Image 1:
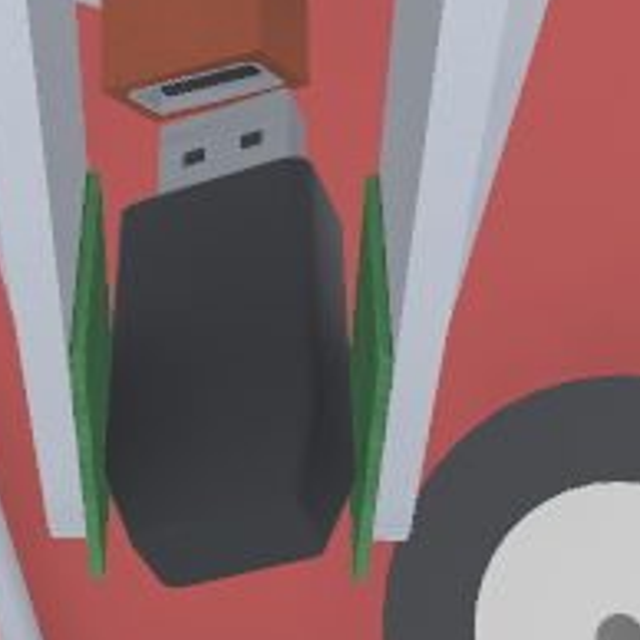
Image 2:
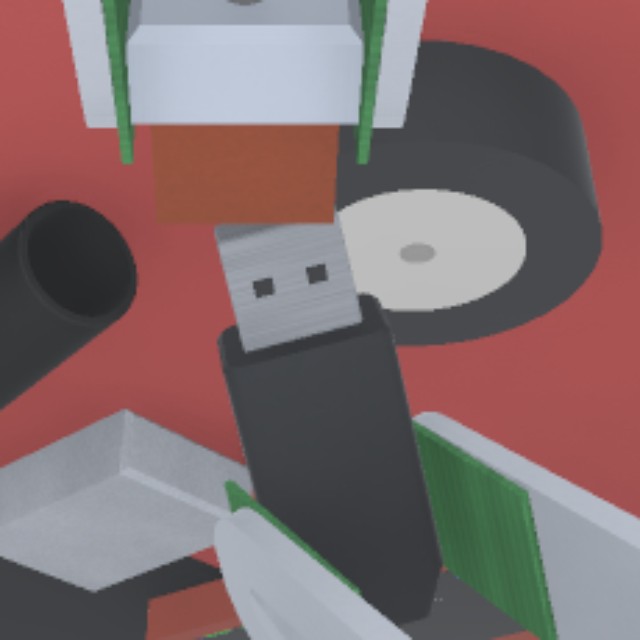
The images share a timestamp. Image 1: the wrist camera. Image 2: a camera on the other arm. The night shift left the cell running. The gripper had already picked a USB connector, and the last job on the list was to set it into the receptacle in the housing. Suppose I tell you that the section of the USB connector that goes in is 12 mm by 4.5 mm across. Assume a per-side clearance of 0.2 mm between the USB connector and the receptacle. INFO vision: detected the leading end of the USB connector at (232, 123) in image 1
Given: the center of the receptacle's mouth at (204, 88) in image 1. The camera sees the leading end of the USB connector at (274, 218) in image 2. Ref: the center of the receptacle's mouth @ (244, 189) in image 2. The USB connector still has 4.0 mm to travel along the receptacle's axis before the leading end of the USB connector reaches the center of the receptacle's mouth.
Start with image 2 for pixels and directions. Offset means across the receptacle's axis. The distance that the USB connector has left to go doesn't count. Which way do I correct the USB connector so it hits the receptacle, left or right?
left
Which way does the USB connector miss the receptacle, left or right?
right
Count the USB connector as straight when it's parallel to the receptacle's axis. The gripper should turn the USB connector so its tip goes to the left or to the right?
So the tip goes to the right.
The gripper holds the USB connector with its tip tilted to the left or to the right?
The tip is tilted to the left.
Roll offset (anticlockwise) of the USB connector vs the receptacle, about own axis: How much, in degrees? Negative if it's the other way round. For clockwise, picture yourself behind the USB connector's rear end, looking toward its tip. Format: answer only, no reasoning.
-8.6
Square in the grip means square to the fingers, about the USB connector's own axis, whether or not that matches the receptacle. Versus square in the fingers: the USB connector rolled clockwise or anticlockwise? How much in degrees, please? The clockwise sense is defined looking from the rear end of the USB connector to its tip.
22.9 deg anticlockwise
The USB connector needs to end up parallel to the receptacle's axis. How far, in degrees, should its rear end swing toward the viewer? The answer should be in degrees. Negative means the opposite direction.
-24.6
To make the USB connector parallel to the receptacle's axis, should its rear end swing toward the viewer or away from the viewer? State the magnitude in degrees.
24.6 deg away
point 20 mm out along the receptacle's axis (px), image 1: (206, 304)
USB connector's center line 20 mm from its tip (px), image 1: (231, 287)
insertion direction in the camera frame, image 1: [-0.01, -0.97, 0.23]
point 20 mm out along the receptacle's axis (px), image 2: (244, 324)
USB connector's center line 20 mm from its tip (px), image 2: (318, 399)
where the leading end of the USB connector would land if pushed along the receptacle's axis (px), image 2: (275, 189)
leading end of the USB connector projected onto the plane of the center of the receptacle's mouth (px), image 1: (232, 81)
